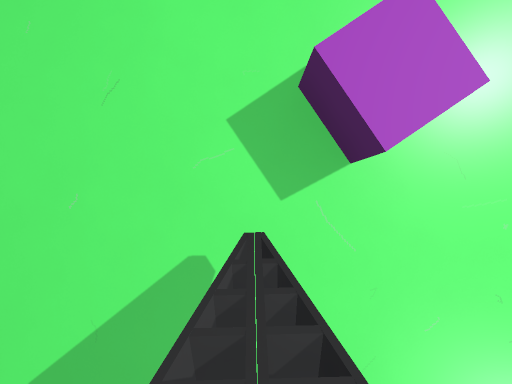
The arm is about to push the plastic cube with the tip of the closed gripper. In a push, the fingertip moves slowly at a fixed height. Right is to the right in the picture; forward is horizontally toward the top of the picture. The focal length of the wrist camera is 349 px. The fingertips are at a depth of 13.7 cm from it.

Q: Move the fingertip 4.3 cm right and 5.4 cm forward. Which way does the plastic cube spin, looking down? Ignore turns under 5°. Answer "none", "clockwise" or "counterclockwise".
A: none

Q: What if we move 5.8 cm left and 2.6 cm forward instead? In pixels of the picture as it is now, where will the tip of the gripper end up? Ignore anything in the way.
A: (107, 178)

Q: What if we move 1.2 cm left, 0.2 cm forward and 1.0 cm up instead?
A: (220, 242)
